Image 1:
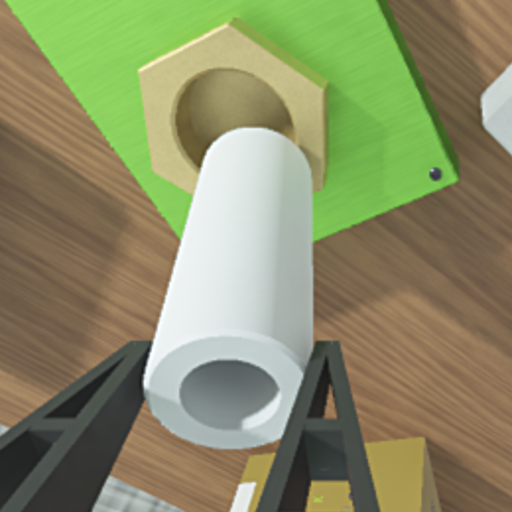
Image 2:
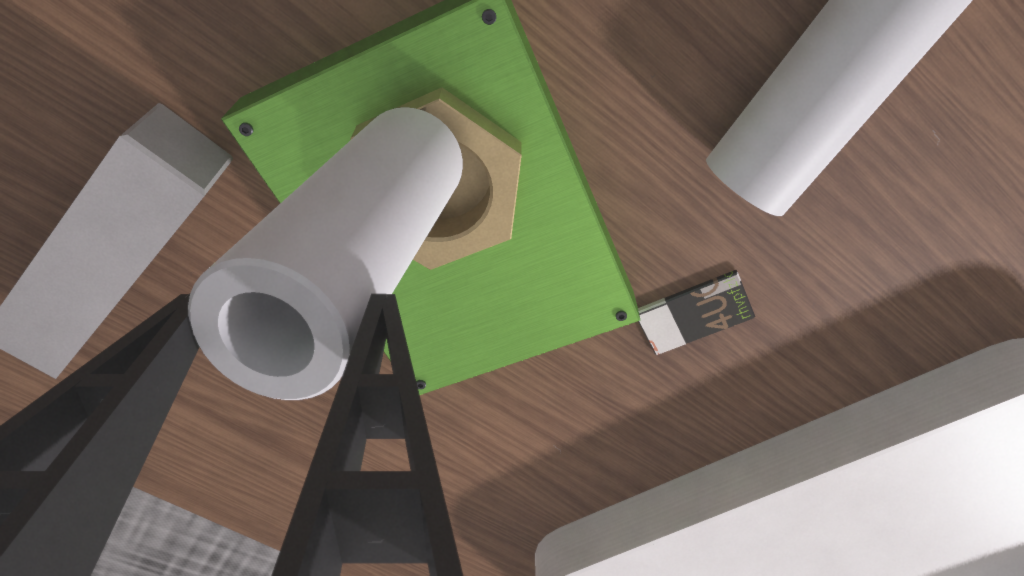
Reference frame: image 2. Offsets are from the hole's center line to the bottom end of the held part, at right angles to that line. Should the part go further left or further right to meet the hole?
right
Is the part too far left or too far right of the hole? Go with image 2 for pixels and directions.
left
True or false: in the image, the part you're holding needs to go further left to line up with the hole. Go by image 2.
False
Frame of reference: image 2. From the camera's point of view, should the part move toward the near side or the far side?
Toward the far side.
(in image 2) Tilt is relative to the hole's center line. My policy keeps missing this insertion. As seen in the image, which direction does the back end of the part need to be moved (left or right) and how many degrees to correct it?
Right, 10 degrees
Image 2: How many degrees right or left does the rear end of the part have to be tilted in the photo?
10° right.
